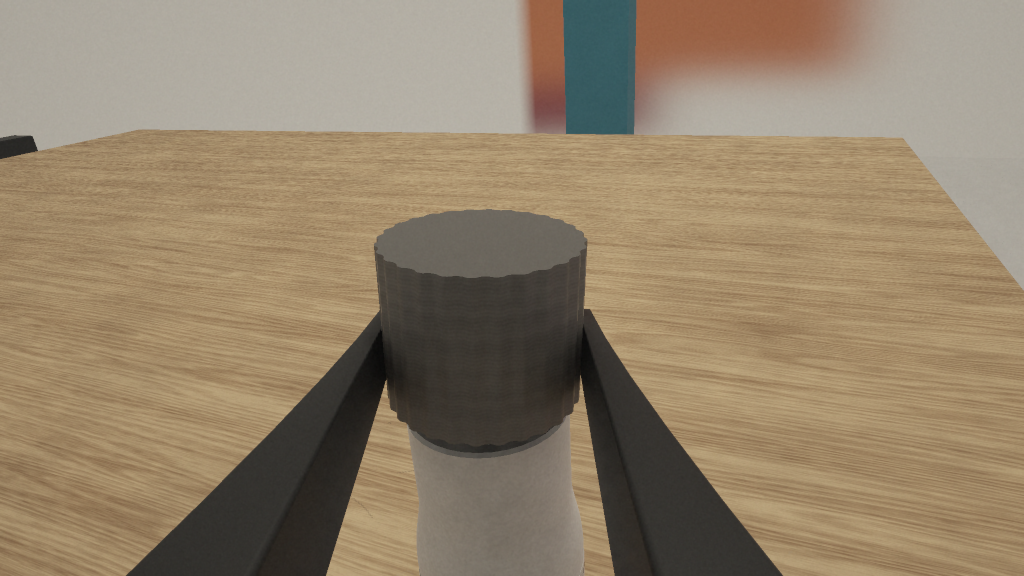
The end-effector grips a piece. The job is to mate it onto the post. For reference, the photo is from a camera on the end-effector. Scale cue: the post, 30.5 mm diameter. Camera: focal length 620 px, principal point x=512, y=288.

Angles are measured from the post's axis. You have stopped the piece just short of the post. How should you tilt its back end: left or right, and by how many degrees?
Left, 4°

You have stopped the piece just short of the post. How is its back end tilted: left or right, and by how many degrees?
Right, 4°

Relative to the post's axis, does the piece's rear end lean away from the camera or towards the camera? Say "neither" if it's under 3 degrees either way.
neither

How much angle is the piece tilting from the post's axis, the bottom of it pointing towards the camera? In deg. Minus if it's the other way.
1

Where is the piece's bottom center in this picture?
x=484, y=386

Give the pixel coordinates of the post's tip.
x=487, y=401

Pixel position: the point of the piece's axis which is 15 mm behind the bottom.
x=483, y=313

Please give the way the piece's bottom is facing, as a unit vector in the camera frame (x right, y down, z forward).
[0.00, 0.92, 0.39]

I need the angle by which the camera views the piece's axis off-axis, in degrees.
58

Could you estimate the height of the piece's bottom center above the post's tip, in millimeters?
3.4

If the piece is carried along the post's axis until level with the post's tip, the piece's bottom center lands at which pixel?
x=485, y=402
